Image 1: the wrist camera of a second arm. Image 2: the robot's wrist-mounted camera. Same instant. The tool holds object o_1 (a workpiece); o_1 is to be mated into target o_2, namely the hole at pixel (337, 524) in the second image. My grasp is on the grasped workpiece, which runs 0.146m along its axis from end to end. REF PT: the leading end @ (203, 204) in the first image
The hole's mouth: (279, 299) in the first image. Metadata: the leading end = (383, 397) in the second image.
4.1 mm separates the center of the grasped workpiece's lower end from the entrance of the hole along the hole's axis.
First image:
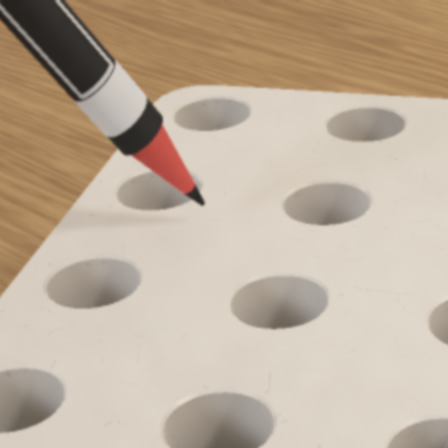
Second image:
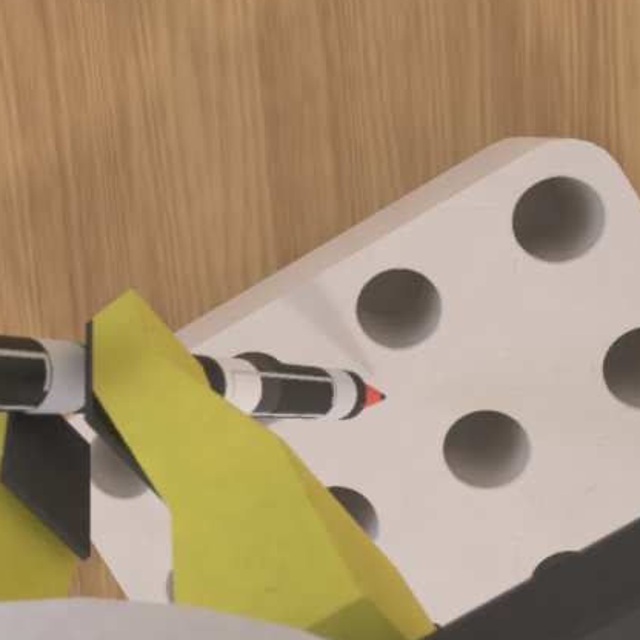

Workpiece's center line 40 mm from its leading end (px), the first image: (65, 47)
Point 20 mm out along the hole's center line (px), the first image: (271, 198)
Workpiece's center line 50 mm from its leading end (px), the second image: (266, 389)
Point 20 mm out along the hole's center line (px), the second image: (339, 558)
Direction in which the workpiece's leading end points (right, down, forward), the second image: [0.67, 0.08, 0.74]
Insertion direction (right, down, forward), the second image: [0.24, -0.18, 0.95]
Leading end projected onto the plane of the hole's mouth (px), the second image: (382, 392)
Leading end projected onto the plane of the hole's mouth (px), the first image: (205, 223)
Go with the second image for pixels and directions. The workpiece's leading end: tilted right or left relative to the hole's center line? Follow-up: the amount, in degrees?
Right, 26°
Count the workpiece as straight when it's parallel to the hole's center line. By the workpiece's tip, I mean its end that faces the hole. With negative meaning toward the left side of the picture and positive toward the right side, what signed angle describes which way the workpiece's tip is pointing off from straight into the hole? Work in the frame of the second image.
+26°
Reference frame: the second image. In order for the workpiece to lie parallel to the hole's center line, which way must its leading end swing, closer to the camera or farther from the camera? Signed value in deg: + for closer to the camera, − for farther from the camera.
19
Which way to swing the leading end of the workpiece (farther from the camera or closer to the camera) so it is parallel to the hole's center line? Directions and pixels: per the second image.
Closer
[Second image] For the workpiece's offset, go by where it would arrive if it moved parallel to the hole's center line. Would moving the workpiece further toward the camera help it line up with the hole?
No
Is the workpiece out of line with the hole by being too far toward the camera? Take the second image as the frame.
Yes
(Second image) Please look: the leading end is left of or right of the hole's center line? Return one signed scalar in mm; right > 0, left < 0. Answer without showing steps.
13
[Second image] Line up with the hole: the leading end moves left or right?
Left
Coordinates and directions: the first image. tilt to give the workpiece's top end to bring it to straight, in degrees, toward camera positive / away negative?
-7°
